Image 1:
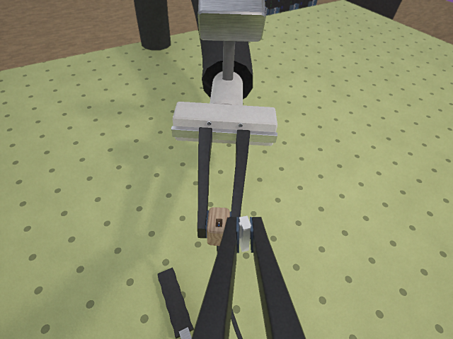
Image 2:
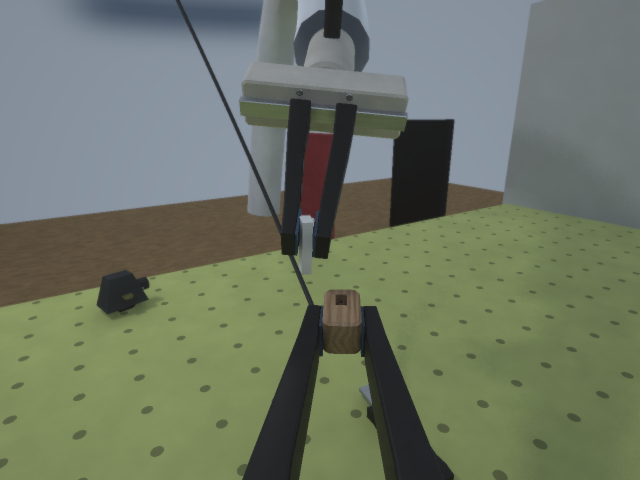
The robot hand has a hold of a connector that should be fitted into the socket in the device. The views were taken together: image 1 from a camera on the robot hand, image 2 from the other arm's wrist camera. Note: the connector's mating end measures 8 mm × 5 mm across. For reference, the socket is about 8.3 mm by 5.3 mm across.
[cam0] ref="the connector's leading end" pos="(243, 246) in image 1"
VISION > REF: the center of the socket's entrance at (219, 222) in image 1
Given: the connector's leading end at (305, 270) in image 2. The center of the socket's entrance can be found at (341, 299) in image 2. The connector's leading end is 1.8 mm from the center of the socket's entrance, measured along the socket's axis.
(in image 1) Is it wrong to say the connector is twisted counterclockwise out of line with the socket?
No

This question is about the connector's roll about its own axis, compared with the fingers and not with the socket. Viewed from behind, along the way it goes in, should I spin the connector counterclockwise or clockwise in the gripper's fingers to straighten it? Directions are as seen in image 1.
clockwise

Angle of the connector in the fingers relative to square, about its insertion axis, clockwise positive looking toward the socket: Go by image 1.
-15.8°

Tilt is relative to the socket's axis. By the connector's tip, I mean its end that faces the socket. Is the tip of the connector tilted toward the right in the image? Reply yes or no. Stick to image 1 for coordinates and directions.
yes

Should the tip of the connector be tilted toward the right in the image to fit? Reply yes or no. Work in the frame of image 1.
no

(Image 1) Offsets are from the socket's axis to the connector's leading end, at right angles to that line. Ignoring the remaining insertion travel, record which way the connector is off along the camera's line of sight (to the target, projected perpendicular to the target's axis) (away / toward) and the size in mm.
Toward, 20.3 mm

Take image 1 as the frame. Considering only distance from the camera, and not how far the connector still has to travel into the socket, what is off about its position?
It is too close to the camera

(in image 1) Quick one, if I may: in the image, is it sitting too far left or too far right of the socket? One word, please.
right

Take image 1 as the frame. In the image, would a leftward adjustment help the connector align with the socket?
Yes

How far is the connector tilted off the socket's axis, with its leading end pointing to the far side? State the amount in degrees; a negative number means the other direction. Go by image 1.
+3.3
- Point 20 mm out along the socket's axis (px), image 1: (220, 205)
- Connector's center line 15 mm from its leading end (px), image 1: (244, 234)
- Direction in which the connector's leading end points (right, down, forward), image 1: [0.01, 0.73, 0.68]
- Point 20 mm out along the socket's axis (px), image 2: (341, 262)
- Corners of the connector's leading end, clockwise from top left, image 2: (298, 267), (308, 266), (311, 274), (301, 275)
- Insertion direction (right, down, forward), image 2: [0.02, 0.88, 0.47]
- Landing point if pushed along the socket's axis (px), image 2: (305, 273)
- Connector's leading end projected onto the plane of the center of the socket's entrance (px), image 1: (243, 248)

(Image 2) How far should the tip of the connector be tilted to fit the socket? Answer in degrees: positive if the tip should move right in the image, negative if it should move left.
+3.4°

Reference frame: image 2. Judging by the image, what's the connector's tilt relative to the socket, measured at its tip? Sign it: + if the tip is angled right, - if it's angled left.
-3.4°
